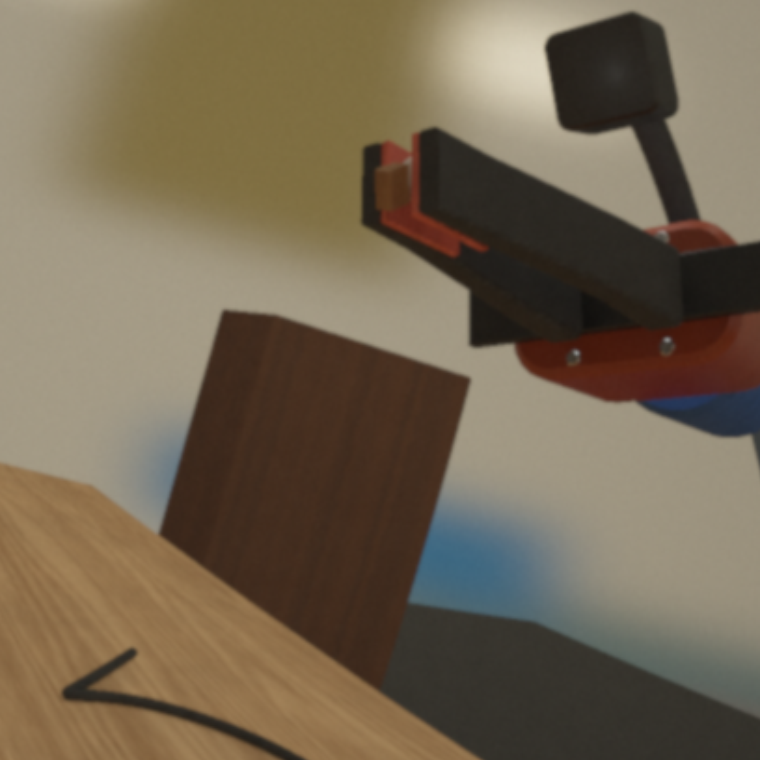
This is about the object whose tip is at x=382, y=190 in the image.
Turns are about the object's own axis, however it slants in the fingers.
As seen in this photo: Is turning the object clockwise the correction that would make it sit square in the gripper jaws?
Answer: No
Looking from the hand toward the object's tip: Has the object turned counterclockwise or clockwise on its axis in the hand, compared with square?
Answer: Counterclockwise
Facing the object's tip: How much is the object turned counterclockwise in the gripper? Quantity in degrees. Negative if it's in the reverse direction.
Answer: -18
